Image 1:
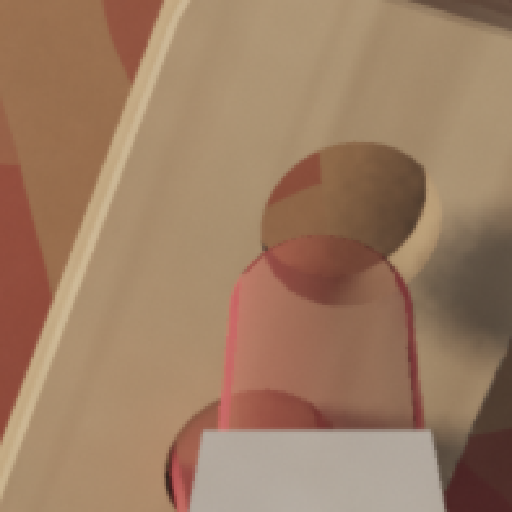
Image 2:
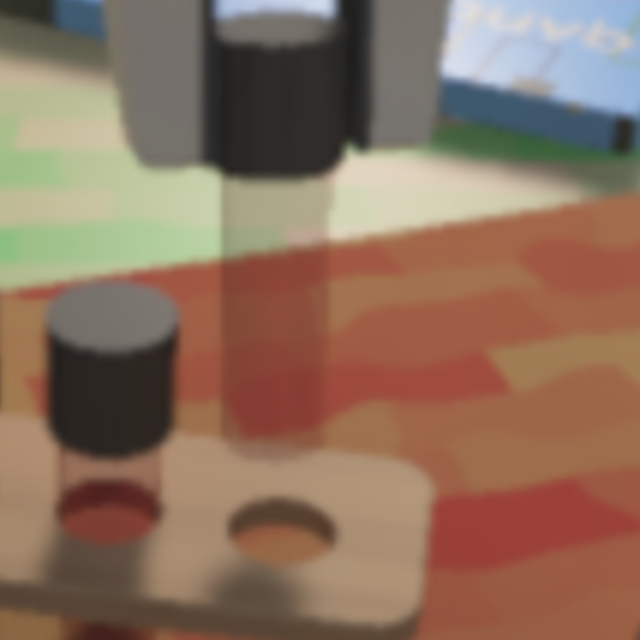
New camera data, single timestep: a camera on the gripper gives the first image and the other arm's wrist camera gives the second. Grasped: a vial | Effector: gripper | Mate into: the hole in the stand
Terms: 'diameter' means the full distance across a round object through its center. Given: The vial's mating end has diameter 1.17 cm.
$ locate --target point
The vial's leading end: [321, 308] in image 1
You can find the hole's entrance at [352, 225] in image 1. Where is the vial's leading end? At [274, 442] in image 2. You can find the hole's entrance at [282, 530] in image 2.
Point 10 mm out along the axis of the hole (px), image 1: [383, 299]
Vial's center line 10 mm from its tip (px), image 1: [321, 400]
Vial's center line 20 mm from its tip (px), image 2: [275, 273]
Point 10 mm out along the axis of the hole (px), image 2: [287, 458]
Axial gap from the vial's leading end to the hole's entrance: 10 mm
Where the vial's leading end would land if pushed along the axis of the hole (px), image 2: [269, 510]
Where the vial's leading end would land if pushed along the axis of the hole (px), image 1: [295, 236]

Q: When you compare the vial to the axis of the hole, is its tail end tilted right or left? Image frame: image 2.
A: Left

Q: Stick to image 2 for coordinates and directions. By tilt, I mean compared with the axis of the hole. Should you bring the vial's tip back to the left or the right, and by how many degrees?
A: The left, 4°

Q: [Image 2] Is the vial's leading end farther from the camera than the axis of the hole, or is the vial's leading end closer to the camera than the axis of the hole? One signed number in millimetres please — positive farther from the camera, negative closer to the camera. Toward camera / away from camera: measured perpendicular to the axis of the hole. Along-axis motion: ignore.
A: 4

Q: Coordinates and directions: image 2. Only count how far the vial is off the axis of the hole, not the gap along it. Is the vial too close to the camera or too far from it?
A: Too far

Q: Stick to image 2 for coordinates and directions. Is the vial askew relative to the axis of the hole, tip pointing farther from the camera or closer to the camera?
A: Closer
